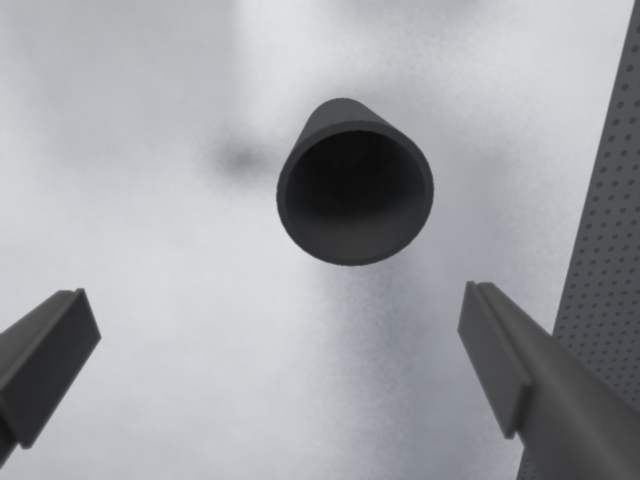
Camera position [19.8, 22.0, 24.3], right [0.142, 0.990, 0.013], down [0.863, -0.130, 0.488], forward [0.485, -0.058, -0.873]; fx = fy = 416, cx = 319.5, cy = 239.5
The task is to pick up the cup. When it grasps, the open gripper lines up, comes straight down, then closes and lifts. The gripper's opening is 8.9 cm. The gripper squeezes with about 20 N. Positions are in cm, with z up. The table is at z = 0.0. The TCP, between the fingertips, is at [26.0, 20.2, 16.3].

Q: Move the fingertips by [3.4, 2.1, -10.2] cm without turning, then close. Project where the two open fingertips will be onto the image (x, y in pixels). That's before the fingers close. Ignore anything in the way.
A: [258, 229] and [438, 225]

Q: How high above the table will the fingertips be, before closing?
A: 6.1 cm

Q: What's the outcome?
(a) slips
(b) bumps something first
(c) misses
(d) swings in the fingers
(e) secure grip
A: a

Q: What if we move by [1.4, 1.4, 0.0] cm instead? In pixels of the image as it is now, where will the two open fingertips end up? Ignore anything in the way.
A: [170, 349] and [515, 342]
